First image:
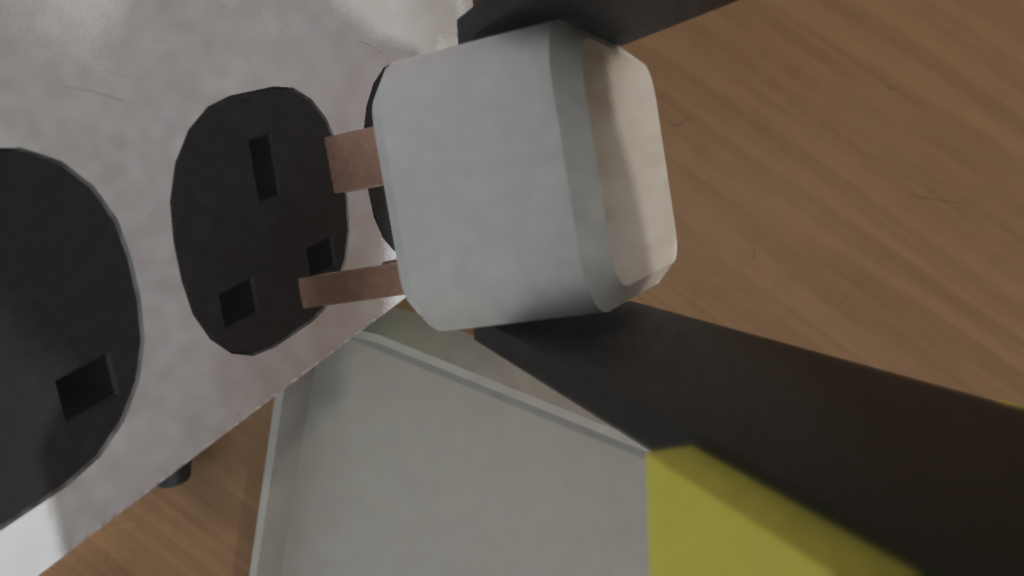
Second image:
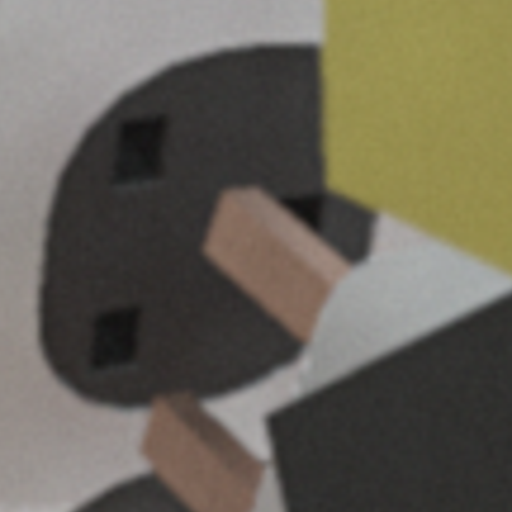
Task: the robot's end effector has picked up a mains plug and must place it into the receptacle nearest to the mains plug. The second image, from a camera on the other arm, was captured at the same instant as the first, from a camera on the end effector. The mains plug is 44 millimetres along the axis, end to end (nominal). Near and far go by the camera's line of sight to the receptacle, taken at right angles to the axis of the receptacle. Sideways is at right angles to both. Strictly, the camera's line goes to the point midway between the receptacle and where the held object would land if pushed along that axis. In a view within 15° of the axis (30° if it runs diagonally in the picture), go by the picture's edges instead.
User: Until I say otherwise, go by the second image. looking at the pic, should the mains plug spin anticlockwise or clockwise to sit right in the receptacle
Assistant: anticlockwise
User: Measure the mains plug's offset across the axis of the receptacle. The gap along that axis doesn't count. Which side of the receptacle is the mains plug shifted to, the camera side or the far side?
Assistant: The far side, 1 mm.
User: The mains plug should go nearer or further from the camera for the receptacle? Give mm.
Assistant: Nearer, 1 mm.
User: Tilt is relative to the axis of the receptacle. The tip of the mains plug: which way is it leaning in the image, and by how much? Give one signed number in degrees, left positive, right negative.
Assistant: 7.5°
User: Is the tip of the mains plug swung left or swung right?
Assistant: It's swung left.
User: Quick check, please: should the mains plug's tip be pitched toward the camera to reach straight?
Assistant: No
